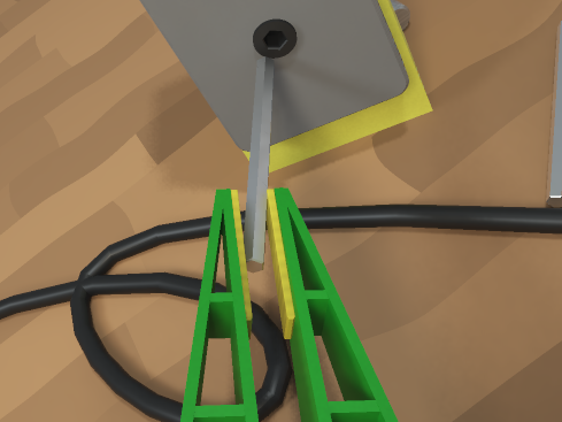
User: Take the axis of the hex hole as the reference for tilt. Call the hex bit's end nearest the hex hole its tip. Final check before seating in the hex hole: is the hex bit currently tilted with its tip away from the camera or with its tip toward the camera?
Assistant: It is tilted with its tip 2° toward the camera.

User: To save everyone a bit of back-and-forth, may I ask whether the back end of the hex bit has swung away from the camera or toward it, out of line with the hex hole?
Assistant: Away

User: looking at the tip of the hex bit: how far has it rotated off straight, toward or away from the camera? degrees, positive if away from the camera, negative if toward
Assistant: -2°

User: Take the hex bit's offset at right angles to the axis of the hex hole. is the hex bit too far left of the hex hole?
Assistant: yes

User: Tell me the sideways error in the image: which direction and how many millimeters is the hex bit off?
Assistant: Left, 3.0 mm

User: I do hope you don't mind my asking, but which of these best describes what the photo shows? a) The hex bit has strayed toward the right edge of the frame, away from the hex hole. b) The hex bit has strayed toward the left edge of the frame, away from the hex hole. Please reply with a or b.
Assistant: b

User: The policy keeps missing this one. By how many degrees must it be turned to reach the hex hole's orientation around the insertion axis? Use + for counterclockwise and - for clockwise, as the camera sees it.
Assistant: 24°

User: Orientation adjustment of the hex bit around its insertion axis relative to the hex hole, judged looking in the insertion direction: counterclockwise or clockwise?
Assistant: counterclockwise

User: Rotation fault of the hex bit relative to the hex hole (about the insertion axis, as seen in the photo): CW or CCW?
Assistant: CW

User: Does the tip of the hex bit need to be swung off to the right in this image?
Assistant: No.

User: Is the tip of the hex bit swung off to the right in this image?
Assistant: Yes.

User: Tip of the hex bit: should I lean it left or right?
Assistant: Left.

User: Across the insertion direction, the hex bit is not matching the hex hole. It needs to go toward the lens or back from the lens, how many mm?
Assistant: Toward the lens, 4.8 mm.

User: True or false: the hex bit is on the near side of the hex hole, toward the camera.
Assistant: False
